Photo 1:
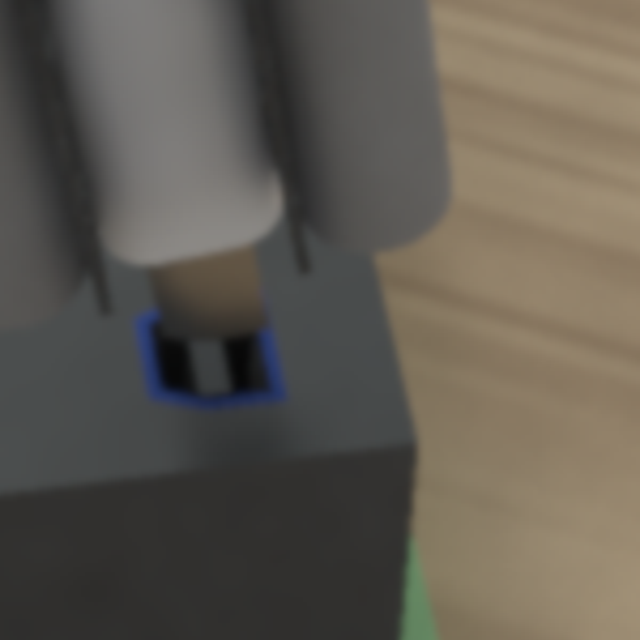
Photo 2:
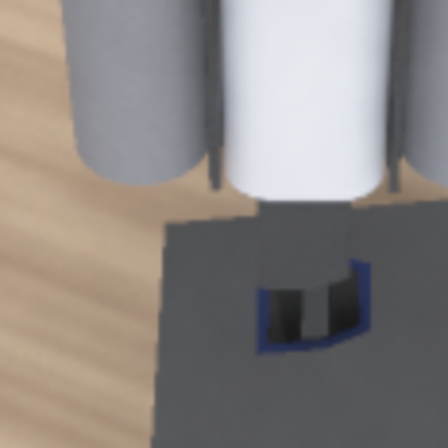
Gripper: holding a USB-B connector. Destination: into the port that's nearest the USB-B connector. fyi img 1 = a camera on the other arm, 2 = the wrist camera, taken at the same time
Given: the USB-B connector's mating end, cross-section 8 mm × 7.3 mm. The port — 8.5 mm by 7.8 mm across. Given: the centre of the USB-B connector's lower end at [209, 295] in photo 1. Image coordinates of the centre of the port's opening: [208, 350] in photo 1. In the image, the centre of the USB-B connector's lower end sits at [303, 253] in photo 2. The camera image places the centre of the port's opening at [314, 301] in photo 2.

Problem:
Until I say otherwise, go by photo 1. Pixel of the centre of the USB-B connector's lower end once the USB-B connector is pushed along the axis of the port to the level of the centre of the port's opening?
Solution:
[208, 350]
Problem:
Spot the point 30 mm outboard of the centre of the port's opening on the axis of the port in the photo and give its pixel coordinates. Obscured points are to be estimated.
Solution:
[212, 68]
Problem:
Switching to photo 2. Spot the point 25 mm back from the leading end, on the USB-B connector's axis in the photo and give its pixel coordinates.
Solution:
[306, 24]
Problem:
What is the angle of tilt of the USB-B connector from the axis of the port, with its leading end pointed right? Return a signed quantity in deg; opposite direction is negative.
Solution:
-8
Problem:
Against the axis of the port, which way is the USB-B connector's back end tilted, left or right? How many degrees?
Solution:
right, 8°
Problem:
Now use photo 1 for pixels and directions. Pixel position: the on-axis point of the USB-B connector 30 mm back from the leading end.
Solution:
[148, 24]
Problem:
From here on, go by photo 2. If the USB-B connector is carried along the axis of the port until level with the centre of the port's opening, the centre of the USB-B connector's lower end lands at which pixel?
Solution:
[314, 301]
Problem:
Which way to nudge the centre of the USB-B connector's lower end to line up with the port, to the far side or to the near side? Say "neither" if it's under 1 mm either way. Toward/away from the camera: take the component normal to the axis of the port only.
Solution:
neither
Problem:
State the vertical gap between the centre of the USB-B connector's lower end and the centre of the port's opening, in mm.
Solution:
6.3 mm
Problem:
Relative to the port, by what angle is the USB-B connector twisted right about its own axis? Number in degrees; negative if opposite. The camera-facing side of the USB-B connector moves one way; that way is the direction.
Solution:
0
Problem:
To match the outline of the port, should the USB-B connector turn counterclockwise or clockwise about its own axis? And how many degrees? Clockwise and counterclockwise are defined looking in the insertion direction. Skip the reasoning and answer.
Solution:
0°
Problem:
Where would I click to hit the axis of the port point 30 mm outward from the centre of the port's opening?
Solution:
[259, 46]
